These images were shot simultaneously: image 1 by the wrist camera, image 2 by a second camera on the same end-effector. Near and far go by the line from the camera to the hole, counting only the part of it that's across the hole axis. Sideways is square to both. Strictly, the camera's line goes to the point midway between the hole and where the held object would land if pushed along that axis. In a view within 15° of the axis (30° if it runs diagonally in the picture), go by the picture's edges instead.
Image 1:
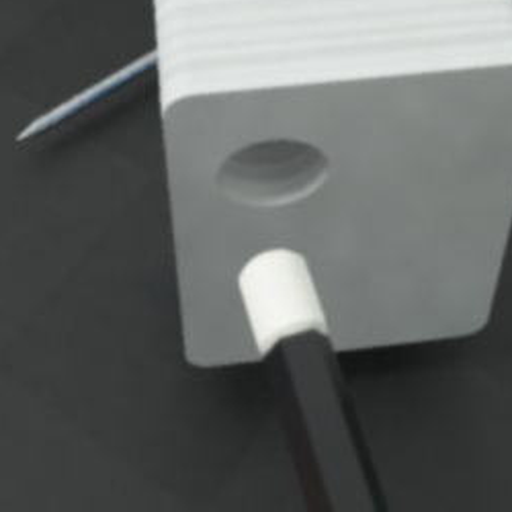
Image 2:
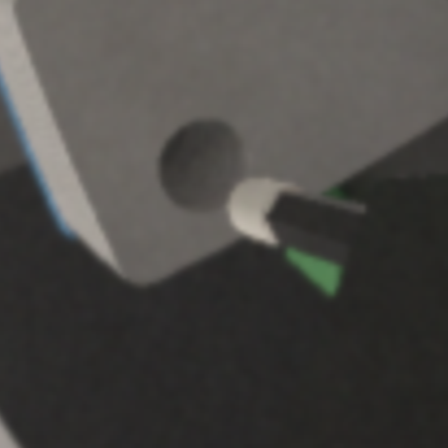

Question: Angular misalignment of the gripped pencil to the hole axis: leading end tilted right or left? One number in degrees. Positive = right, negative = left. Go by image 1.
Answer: -9

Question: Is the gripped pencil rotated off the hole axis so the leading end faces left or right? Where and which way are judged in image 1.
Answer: left

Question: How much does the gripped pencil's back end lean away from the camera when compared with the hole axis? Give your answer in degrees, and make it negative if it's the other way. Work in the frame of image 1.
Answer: 1
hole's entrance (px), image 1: x=272, y=173
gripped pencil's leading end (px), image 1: x=269, y=265
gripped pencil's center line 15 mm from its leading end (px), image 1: x=304, y=374
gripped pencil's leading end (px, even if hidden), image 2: x=254, y=205
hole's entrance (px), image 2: x=205, y=166
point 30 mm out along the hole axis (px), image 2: x=318, y=226
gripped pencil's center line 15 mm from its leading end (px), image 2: x=307, y=222
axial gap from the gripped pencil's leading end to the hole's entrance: 14 mm
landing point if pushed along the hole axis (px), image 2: x=206, y=178
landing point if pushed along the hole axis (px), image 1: x=258, y=173

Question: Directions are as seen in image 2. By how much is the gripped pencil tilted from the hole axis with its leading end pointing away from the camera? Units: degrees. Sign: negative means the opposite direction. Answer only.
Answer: 8

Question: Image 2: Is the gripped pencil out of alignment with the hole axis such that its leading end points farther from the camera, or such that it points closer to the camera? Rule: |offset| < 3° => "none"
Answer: farther

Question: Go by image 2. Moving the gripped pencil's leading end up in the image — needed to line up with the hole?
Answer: yes

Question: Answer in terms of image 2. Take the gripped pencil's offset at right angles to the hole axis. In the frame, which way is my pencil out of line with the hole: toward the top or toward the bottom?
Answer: bottom
